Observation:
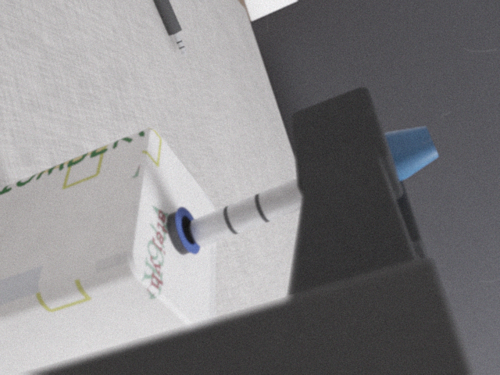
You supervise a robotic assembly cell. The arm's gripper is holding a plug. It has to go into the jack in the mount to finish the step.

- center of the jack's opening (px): (188, 230)
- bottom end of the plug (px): (195, 234)
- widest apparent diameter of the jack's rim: 30 px
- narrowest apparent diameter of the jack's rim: 12 px
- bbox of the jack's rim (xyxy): [180, 215, 196, 245]
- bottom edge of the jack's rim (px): (193, 244)
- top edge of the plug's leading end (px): (191, 225)
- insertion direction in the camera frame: [-0.91, 0.32, 0.28]
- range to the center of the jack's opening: 12.0 cm
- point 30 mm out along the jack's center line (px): (318, 185)
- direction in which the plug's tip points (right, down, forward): [-0.88, 0.36, 0.30]
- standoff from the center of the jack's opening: 0.000 m
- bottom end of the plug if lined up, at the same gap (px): (189, 229)
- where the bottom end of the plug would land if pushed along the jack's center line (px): (193, 234)
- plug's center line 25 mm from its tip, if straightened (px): (300, 198)
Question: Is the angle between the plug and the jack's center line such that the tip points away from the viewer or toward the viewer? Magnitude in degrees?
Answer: away, 2 degrees
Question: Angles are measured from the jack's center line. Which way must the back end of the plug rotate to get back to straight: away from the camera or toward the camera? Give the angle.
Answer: Away from the camera, 2°
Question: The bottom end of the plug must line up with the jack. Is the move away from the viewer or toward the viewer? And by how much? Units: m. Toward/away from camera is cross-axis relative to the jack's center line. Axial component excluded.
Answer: toward, 0.002 m
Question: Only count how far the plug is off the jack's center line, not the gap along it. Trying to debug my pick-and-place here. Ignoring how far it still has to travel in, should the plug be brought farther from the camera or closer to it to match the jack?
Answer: Closer
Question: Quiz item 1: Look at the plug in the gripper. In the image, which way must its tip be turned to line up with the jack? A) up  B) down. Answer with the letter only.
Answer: A
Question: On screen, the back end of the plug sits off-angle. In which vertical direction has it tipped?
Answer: Up
